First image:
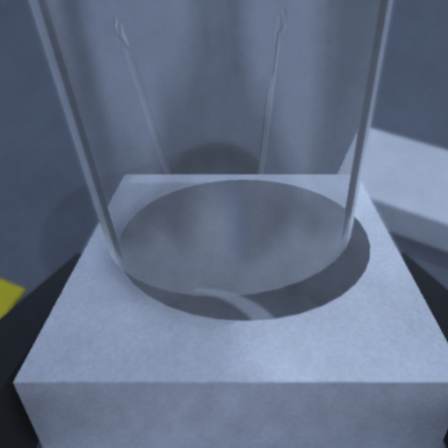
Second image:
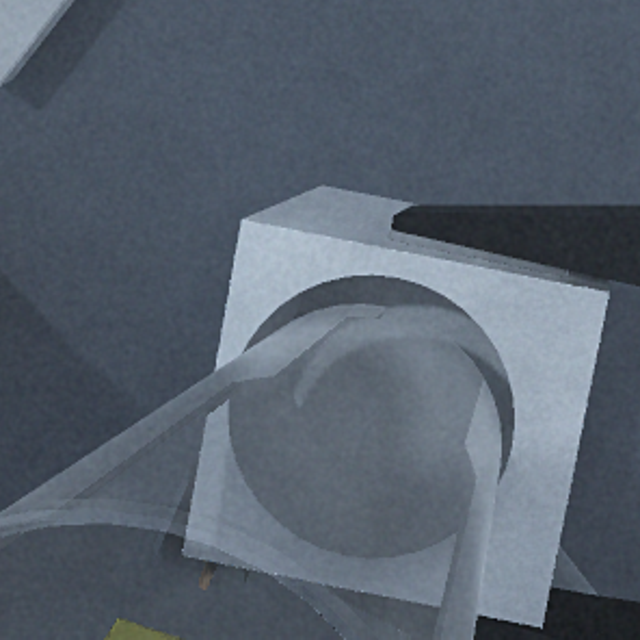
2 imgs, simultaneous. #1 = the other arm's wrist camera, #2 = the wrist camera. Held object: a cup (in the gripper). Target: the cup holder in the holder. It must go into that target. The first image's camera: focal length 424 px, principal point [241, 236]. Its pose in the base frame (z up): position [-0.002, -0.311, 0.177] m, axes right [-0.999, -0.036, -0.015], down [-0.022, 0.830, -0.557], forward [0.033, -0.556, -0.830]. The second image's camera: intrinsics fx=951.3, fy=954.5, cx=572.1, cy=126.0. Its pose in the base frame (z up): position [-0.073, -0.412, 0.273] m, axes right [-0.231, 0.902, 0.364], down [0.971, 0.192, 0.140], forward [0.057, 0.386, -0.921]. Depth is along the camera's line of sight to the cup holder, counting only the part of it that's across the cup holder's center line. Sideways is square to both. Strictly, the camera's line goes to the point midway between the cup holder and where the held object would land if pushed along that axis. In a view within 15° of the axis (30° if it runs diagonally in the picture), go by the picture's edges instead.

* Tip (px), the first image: [229, 219]
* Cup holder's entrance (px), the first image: [244, 233]
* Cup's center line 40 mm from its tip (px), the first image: [216, 17]
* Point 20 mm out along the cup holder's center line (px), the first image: [244, 149]
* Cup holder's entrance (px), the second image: [371, 417]
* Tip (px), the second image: [362, 441]
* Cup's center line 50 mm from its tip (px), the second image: [263, 594]
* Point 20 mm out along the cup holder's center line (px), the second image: [344, 459]
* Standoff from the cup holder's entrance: 3 mm
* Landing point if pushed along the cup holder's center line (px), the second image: [367, 434]
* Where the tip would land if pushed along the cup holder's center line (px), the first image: [229, 232]

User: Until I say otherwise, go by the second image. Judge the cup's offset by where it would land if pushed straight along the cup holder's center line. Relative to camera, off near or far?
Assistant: Far

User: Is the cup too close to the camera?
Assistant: No.

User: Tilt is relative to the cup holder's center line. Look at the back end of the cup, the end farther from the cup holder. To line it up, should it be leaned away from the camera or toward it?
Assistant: Toward it

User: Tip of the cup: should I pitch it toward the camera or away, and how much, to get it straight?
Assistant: Away, 2.8°

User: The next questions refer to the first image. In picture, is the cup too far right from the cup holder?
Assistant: No

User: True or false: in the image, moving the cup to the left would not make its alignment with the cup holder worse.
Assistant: False
